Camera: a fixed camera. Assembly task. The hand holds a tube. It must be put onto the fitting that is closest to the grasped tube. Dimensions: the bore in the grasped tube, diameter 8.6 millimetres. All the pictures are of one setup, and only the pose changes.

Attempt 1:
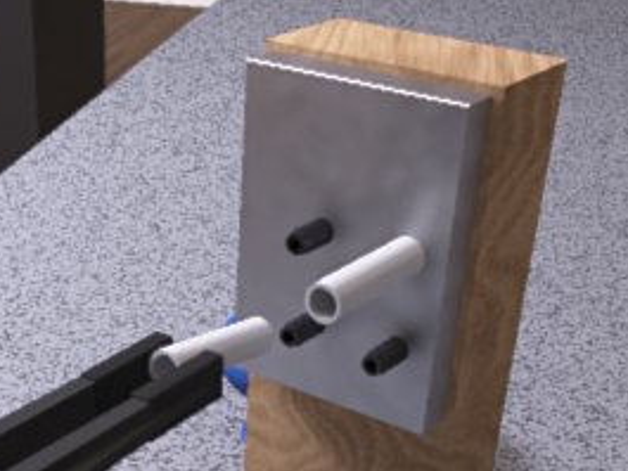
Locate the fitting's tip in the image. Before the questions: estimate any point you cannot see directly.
(288, 337)

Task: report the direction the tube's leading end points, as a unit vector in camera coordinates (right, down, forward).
[0.62, -0.32, 0.72]

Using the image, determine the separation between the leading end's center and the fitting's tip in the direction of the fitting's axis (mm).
12.2 mm

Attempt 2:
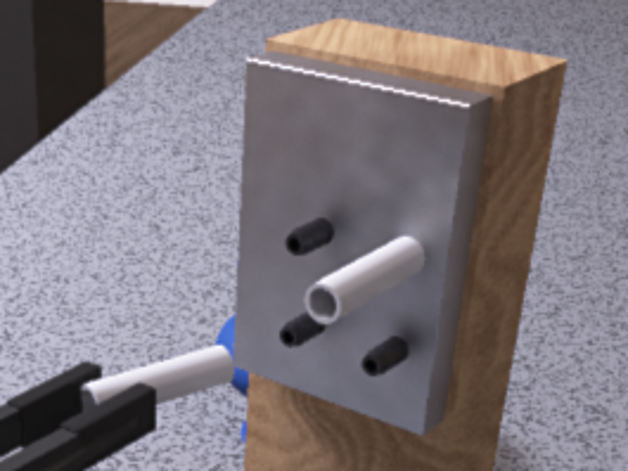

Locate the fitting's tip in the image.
(288, 337)

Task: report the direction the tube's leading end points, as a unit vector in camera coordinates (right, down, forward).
[0.84, -0.31, 0.45]

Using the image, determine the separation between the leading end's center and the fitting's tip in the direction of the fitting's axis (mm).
28.8 mm

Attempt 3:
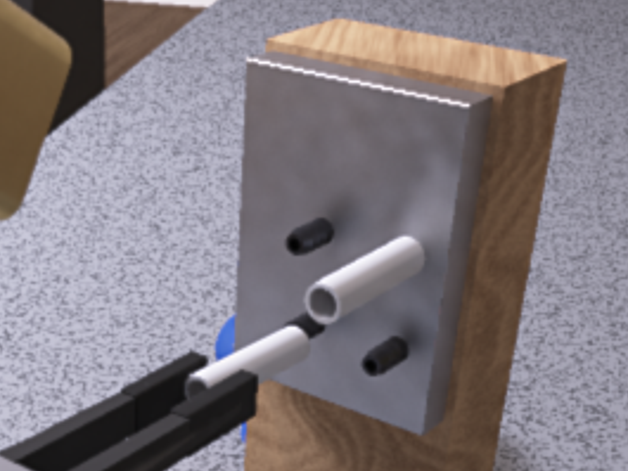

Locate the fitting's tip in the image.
(288, 337)

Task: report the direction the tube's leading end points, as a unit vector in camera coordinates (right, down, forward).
[0.66, -0.41, 0.63]

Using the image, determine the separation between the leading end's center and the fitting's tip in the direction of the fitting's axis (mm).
1.7 mm

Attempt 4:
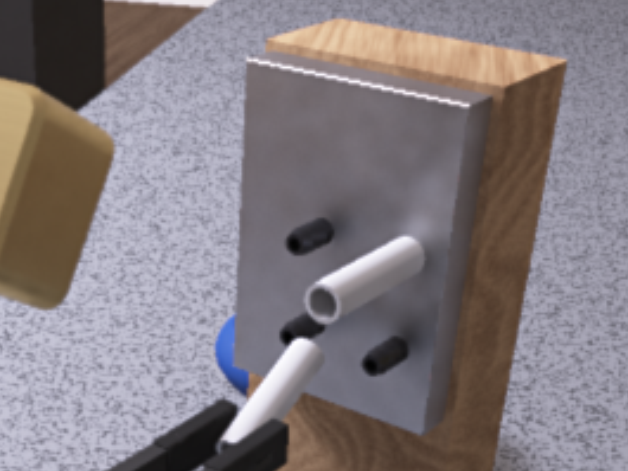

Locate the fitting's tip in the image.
(288, 337)

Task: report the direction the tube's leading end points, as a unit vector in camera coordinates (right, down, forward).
[0.52, -0.72, 0.46]

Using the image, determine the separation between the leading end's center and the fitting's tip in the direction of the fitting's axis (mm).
2.3 mm

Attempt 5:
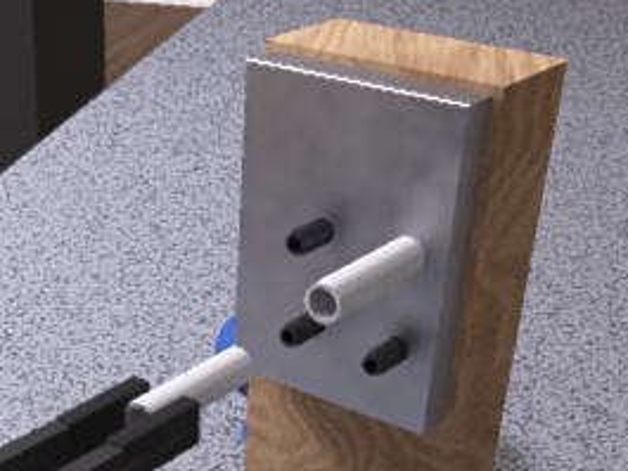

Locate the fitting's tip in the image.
(288, 337)

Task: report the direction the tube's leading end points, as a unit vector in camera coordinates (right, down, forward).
[0.62, -0.43, 0.66]

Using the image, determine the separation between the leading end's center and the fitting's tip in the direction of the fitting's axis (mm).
24.5 mm

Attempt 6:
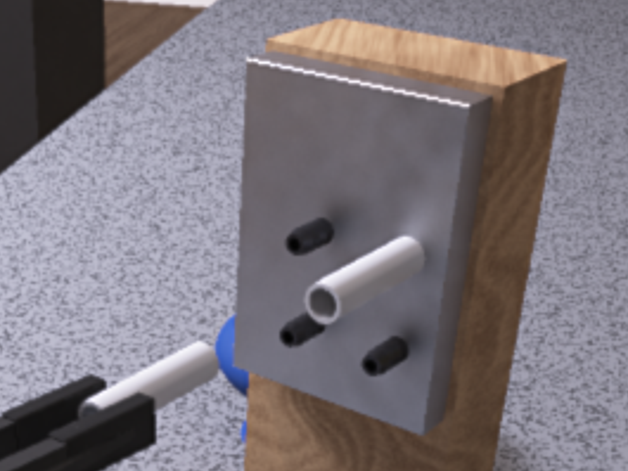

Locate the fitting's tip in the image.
(288, 337)

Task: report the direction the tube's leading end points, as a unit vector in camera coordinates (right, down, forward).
[0.65, -0.43, 0.63]

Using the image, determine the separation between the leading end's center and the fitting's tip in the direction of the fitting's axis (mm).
41.2 mm
